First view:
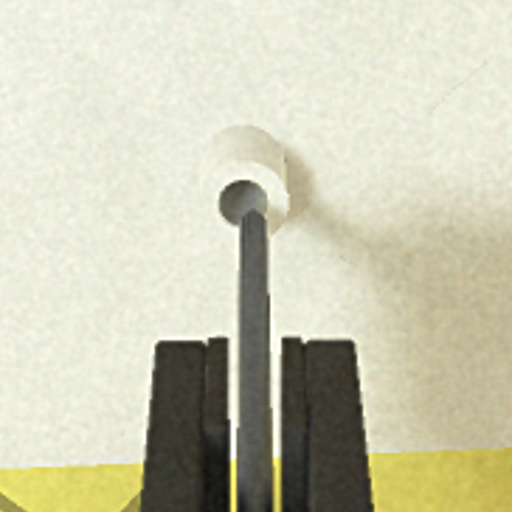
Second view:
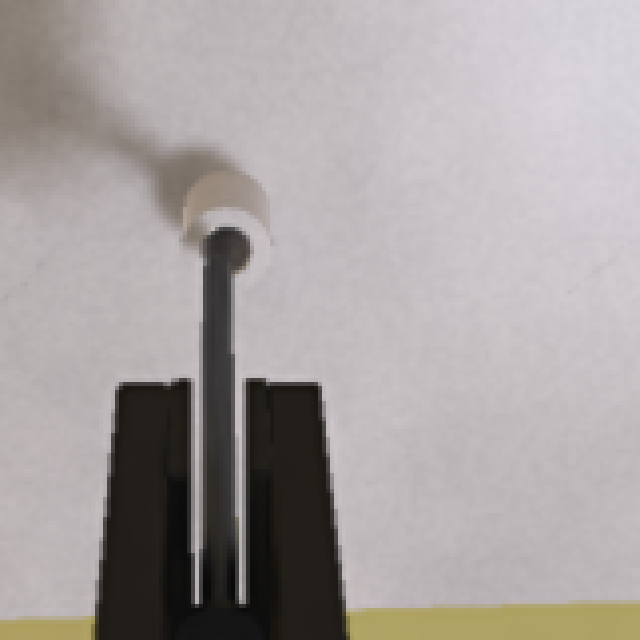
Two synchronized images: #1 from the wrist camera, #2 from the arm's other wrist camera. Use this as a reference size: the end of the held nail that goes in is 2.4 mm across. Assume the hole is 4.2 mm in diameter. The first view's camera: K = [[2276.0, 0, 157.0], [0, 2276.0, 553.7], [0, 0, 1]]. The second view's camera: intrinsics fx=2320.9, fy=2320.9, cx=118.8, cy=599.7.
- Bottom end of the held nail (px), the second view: (216, 258)
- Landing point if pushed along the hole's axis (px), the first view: (252, 204)
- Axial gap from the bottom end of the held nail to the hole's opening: 1.8 mm
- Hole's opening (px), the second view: (226, 251)
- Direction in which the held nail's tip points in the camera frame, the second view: [0.03, -0.46, 0.89]
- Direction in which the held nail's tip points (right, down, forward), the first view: [0.03, -0.46, 0.89]
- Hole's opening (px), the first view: (243, 204)
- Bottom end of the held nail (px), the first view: (253, 211)
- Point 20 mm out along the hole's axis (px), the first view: (246, 287)
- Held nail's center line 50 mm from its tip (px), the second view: (218, 513)
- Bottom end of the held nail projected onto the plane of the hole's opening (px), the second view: (216, 251)
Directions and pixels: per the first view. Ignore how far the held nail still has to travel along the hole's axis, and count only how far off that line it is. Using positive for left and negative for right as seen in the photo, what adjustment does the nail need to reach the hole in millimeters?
+0.8 mm
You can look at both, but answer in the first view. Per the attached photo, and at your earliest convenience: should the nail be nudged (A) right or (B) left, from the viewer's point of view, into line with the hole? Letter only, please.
B
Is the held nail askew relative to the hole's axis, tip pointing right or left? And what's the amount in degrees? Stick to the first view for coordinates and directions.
Right, 0.6°
